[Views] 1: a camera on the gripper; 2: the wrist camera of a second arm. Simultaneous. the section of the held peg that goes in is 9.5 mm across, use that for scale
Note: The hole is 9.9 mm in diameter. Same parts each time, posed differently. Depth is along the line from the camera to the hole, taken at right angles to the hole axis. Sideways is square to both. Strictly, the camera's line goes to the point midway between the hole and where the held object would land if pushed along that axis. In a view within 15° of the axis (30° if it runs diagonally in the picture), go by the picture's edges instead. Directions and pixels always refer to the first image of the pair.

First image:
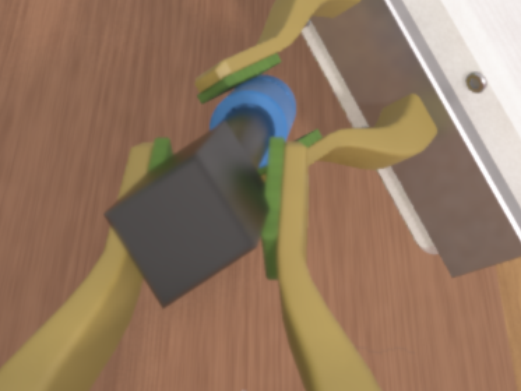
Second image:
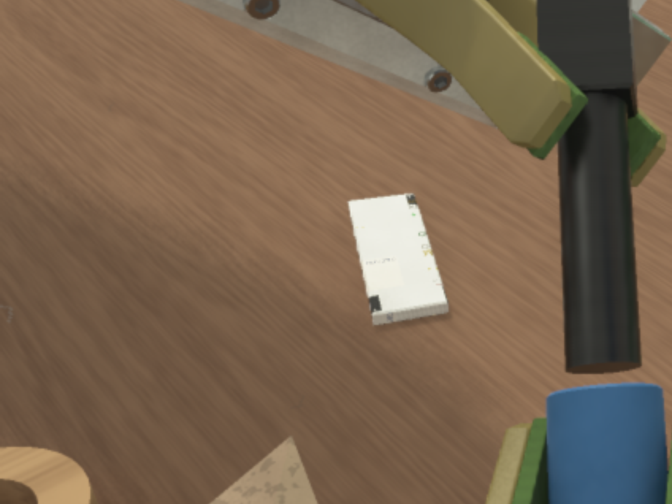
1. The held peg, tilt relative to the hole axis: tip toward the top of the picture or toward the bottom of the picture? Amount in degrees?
0°
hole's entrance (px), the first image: [247, 130]

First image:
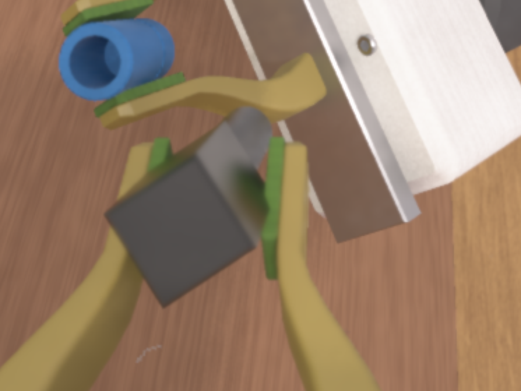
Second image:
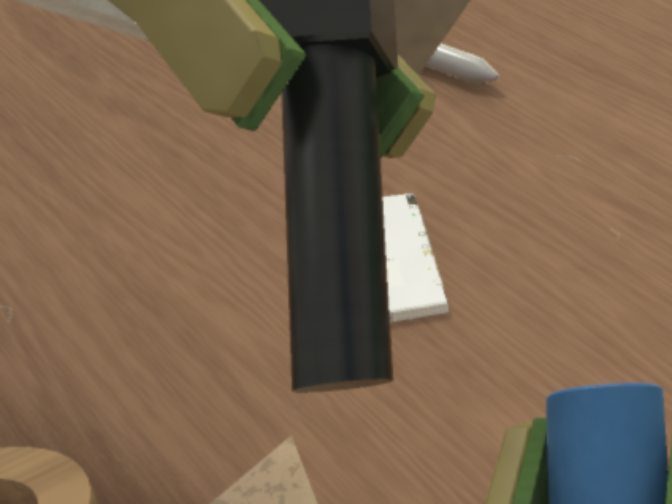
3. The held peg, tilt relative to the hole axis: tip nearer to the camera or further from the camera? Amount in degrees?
further, 5°
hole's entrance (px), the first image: [94, 62]

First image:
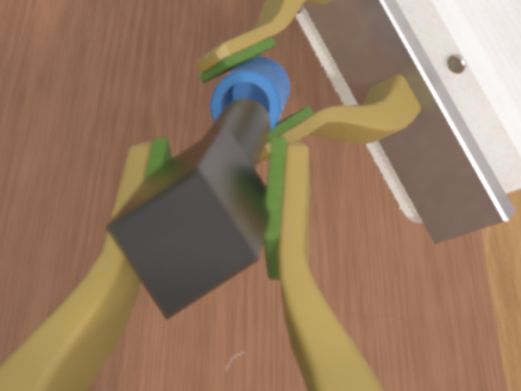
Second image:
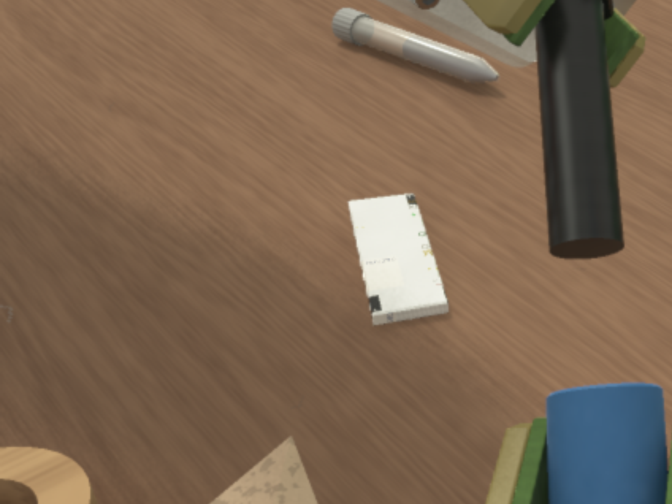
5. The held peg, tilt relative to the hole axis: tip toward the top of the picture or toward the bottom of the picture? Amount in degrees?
up, 2°
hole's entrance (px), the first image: [245, 106]

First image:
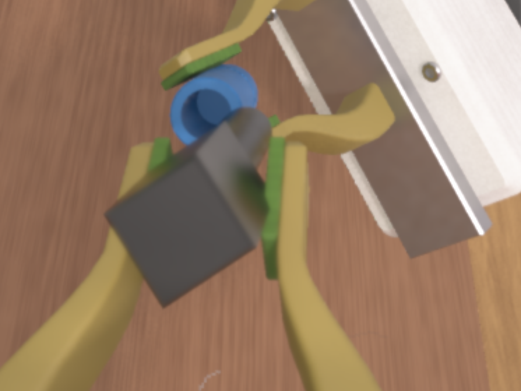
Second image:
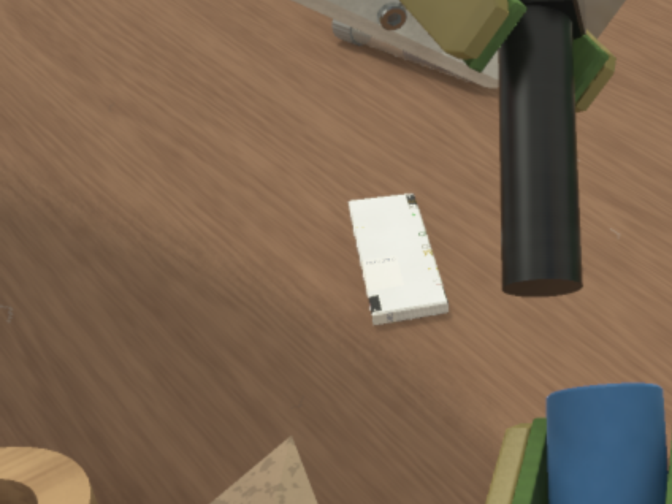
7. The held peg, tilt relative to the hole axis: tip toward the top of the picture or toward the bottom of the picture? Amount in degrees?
0°
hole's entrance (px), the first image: [206, 114]
